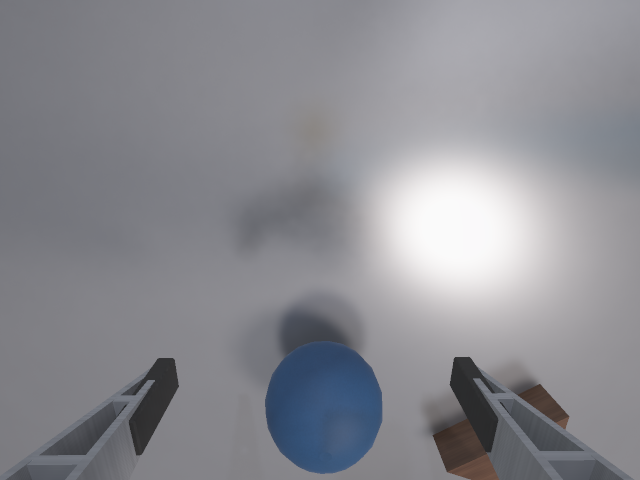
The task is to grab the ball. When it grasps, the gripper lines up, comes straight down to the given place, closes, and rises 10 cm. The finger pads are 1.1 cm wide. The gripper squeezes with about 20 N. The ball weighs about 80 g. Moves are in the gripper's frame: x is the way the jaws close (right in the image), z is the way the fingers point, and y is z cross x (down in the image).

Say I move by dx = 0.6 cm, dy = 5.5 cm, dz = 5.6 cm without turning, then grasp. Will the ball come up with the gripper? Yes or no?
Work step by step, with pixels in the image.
Open fingertips: [238, 382] and [411, 382]
Their height above the table: 1.5 cm
Way in: clear.
The fingers overlap it by 4.8 cm from their tips.
Width at the pads: 6.3 cm
Once gripped, the pads press on it head-on.
Weight: about 80 g
Center of mass: [323, 401], 0.2 cm horizontally from the middle of where it's gripped
The pads can hold that.
Answer: Yes

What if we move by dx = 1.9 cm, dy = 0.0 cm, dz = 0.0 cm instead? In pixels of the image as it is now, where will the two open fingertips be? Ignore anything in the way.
[229, 372] and [501, 370]

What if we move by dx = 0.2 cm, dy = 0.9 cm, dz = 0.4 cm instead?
[190, 383] and [449, 381]

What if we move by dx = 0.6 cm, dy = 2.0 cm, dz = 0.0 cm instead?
[199, 413] and [459, 411]

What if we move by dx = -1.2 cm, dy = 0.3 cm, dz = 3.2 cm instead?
[179, 331] and [398, 330]
